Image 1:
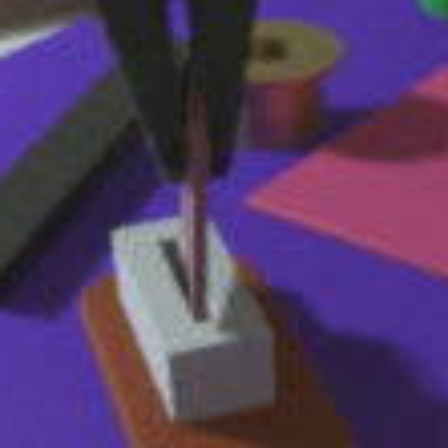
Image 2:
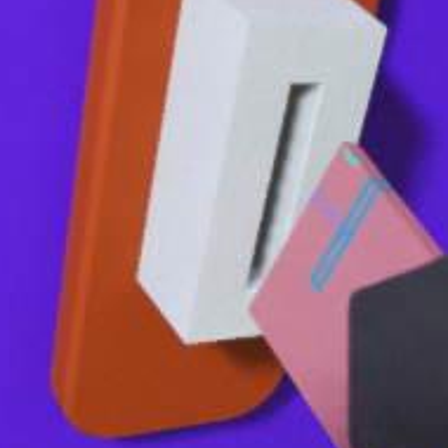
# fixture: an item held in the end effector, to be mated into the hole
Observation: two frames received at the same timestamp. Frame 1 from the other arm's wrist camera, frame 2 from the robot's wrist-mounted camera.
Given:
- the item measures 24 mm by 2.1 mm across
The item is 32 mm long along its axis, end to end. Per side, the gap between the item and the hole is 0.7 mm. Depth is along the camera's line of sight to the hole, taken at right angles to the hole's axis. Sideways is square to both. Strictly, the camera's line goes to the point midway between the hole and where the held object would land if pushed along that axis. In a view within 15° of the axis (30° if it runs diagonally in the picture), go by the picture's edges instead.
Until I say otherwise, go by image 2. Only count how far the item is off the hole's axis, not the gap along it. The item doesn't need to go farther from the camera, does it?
No, it doesn't.

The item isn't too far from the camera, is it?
Yes, it is.

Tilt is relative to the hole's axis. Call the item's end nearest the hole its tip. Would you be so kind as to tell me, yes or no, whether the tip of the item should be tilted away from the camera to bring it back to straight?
Yes

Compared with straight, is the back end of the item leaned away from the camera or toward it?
Away from the camera

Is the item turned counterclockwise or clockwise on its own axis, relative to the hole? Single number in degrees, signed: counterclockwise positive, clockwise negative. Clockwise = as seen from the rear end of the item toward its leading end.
-10

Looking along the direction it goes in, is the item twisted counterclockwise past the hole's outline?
No.

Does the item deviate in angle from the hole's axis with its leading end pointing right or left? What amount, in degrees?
right, 6°

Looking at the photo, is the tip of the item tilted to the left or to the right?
To the right.
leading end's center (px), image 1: (193, 265)
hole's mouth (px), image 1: (187, 278)
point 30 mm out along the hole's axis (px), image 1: (173, 113)
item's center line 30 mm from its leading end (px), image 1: (194, 113)
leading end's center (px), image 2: (298, 229)
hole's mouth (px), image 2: (282, 192)
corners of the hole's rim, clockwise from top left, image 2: (292, 85), (321, 85), (273, 288), (246, 291)
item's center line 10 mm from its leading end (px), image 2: (342, 290)
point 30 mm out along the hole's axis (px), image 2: (430, 347)
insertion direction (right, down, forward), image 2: [-0.54, -0.60, 0.58]
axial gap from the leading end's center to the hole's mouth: 4 mm
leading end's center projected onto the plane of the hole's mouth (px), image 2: (283, 212)
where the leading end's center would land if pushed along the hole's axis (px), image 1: (195, 285)
